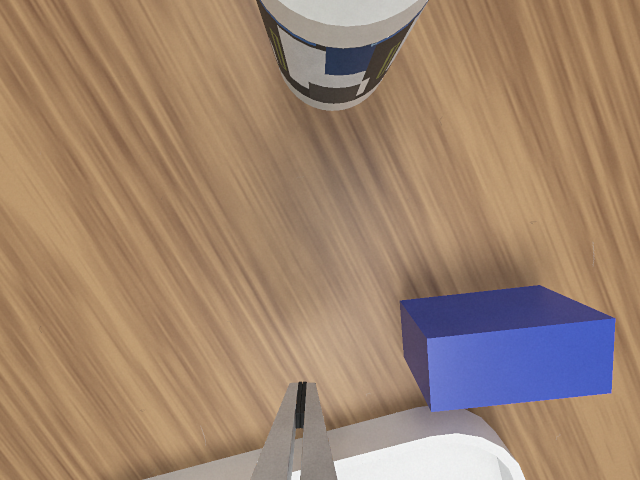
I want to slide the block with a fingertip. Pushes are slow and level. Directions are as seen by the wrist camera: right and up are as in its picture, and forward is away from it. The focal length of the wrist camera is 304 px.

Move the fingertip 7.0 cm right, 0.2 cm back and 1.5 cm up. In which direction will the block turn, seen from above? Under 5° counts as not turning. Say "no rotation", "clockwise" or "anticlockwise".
no rotation

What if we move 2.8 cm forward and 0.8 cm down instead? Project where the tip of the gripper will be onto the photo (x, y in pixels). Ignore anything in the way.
(305, 378)

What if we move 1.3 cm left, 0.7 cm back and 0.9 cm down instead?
(275, 413)

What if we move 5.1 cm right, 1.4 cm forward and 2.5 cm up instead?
(396, 330)

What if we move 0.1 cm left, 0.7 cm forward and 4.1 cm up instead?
(301, 304)

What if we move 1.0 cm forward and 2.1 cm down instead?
(303, 418)

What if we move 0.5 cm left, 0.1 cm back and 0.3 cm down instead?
(292, 394)
